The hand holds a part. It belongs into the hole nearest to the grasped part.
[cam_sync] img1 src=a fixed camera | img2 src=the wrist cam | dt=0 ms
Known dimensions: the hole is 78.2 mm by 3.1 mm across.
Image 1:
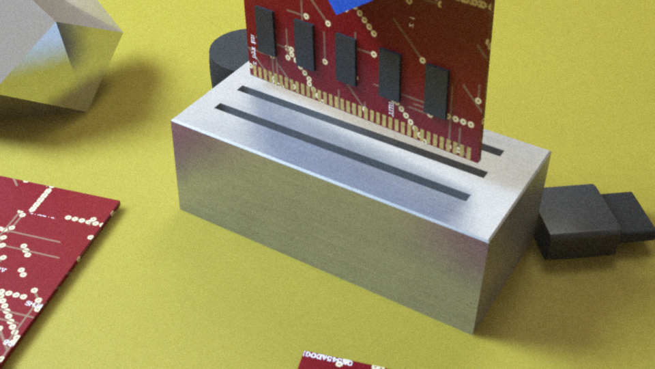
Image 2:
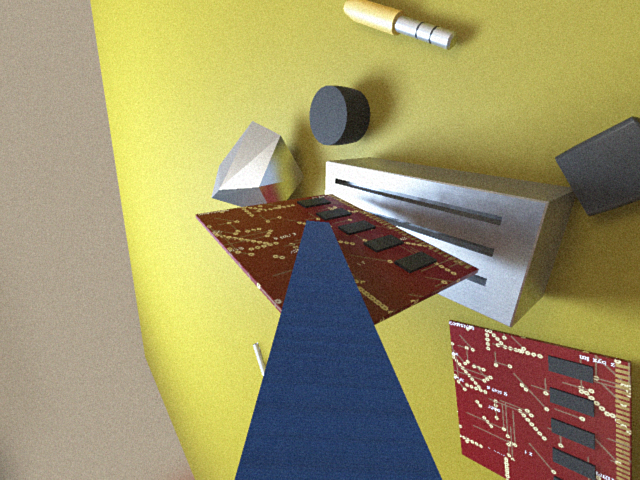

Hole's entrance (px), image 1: (355, 128)
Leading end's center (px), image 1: (356, 114)
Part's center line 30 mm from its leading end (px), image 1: (355, 15)
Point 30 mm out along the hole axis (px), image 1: (360, 32)
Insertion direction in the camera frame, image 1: [-0.02, 0.78, 0.62]
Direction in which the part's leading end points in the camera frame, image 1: [0.03, 0.80, 0.60]
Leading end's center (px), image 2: (390, 225)
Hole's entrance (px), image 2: (397, 222)
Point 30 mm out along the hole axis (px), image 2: (346, 238)
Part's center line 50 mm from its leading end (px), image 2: (285, 252)
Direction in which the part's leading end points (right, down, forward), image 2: [0.80, -0.20, 0.57]
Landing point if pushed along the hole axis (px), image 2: (397, 223)
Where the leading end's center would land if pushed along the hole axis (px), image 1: (356, 129)

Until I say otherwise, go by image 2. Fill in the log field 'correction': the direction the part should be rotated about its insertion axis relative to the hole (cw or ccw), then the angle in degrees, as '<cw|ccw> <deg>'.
ccw 7

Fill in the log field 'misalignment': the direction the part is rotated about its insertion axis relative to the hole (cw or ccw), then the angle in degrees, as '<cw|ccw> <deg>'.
cw 7

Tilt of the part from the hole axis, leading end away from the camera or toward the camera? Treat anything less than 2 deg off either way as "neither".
Toward

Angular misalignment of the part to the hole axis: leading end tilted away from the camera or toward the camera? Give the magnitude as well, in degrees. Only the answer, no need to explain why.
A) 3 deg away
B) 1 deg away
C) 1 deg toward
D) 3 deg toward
D
